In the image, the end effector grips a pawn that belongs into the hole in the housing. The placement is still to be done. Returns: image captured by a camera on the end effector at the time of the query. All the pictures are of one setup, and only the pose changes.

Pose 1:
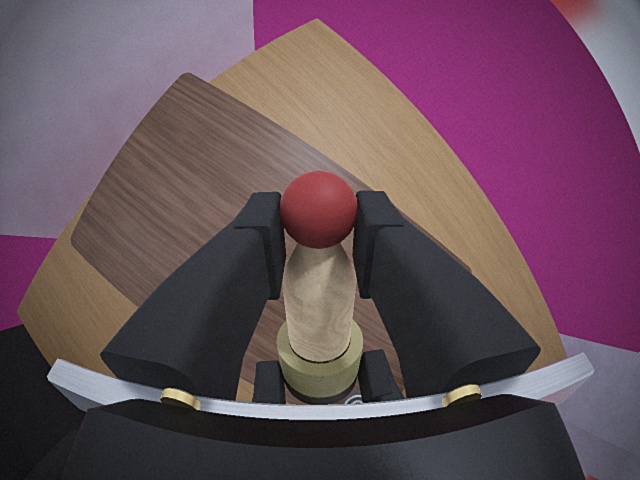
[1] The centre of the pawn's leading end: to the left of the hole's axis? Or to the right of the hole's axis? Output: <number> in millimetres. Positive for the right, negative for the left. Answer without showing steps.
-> -0.1
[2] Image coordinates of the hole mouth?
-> [319, 338]
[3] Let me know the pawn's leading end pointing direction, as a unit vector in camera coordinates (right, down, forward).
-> [0.00, 0.85, 0.53]

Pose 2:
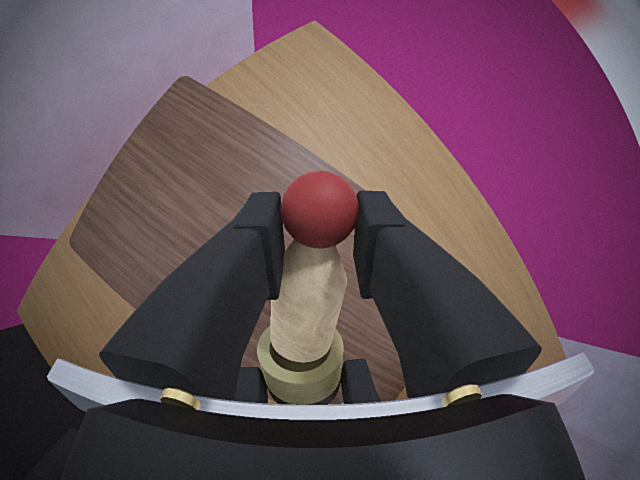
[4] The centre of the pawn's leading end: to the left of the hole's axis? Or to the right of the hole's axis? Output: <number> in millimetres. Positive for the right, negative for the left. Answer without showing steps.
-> 0.9
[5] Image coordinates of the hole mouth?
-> [299, 346]
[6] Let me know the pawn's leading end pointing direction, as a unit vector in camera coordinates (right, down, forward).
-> [-0.13, 0.85, 0.51]

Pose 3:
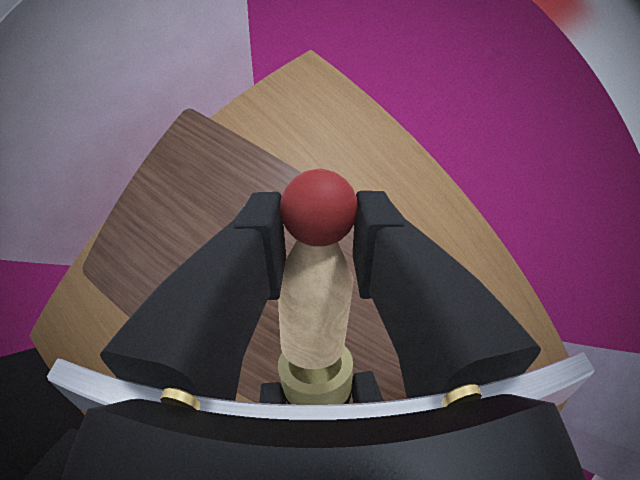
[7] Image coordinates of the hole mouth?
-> [315, 362]
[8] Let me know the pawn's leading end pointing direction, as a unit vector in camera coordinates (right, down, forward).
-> [-0.05, 0.90, 0.44]

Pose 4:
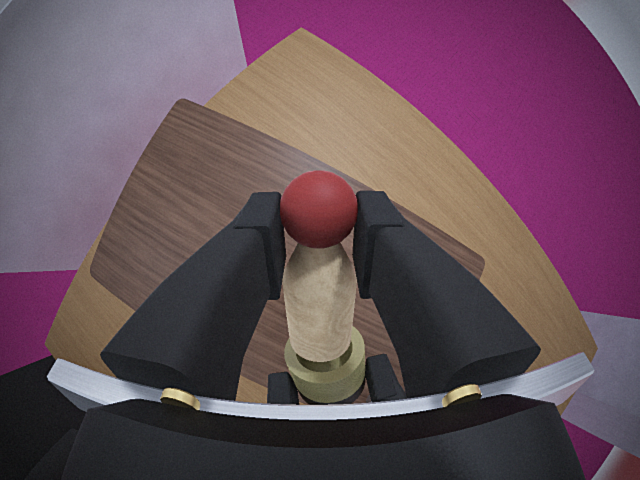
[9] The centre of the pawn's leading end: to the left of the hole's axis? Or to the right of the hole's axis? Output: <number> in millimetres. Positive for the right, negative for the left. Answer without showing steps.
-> -0.6
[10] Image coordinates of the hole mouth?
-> [323, 348]
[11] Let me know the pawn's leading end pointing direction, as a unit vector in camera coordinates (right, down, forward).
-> [0.01, 0.85, 0.52]
